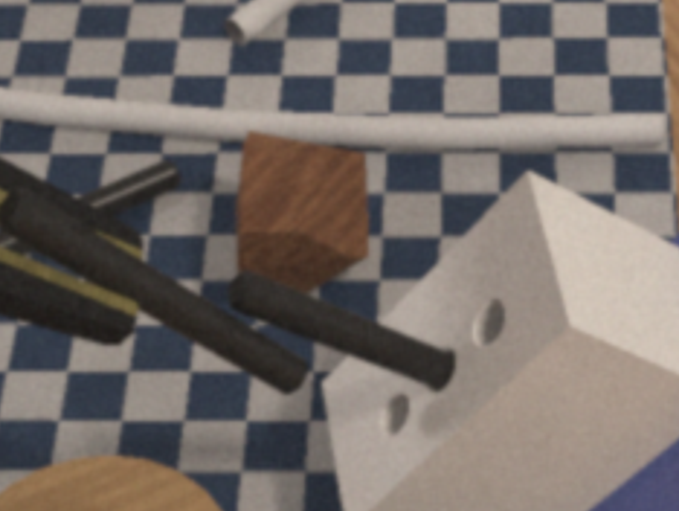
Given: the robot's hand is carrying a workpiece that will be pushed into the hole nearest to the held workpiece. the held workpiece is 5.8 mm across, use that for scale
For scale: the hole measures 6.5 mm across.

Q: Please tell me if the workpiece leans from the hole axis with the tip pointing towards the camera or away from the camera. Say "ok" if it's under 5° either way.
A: Away

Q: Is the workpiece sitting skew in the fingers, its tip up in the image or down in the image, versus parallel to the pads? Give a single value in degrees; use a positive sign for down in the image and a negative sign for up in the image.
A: 0

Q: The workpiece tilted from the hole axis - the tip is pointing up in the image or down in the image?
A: Down

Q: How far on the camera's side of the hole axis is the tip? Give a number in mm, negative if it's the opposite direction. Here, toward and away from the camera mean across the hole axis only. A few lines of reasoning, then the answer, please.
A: Tip at [296, 378], hole at [395, 413]
Gap along the axis ≈ 21.4 mm
Pushed straight in, it lands at [414, 421]
Its miss has a component of 20.8 px towards the camera
Scale that way ≈ 3.64 px/mm
Offset = 20.8 / 3.64 = 5.7 mm
Answer: 5.7
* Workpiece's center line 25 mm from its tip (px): [165, 300]
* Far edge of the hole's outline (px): [384, 409]
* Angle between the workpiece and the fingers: 12°
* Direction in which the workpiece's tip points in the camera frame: [0.63, 0.29, 0.72]
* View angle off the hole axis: 57°
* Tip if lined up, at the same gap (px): [278, 370]
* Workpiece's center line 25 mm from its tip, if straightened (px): [141, 321]
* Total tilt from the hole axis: 12°
